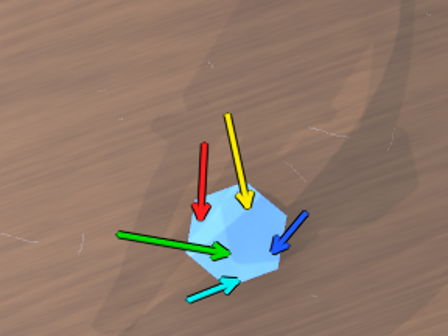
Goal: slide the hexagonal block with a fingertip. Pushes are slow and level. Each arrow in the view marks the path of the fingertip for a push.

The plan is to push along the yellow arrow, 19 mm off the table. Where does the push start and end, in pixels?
From [227, 115] to [247, 206]

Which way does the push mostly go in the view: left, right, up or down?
down

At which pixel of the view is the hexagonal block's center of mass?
[235, 234]

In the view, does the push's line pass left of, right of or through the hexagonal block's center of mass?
Right of it

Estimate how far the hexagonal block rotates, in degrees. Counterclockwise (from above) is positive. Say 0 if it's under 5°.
-14
